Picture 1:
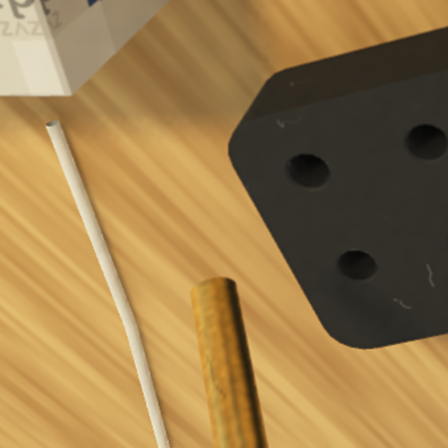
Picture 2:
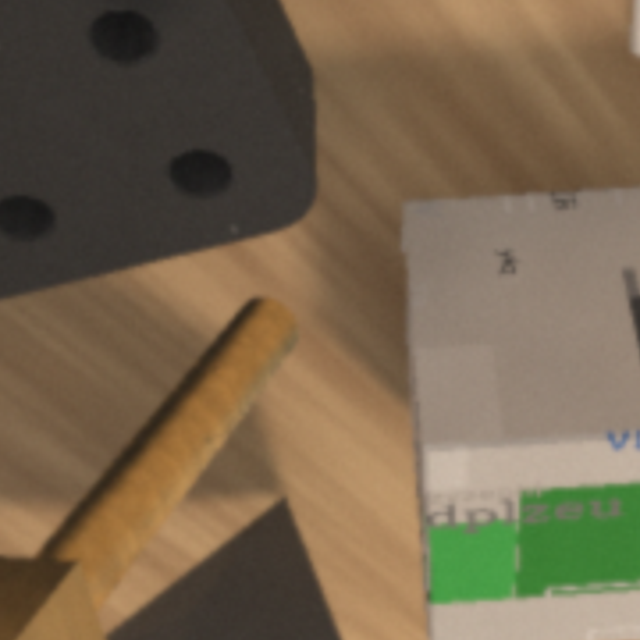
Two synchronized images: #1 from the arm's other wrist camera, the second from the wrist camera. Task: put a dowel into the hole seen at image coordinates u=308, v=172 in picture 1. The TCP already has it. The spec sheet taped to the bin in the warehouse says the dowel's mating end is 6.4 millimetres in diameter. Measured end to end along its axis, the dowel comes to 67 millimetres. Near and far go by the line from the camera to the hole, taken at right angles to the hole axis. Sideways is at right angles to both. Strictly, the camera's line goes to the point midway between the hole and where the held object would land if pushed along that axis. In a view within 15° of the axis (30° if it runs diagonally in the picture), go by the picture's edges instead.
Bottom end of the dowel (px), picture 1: (213, 290)
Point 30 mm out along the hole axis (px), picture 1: (252, 293)
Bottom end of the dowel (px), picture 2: (269, 325)
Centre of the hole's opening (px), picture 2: (199, 174)
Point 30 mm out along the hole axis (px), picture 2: (185, 406)
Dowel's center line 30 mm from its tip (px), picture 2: (106, 531)
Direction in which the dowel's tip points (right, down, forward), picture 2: [0.35, -0.33, 0.88]
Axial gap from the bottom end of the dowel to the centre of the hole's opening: 24.4 mm
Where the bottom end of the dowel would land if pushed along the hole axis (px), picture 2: (270, 143)
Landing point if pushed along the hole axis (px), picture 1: (264, 193)
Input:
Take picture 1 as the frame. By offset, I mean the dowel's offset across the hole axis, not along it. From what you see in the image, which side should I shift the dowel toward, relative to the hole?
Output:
The right
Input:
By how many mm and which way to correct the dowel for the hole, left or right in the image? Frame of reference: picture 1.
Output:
5.0 mm right
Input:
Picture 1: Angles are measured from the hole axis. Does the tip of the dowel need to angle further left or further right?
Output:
Further right
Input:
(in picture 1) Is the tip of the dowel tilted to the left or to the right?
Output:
The tip is tilted to the left.
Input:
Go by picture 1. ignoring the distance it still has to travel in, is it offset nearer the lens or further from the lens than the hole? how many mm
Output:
further from the lens, 7.8 mm
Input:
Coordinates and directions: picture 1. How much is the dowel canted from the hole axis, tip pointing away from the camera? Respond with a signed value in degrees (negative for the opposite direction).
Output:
-5
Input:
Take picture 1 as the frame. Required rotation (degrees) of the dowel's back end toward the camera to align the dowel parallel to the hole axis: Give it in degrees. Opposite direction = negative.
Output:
+5
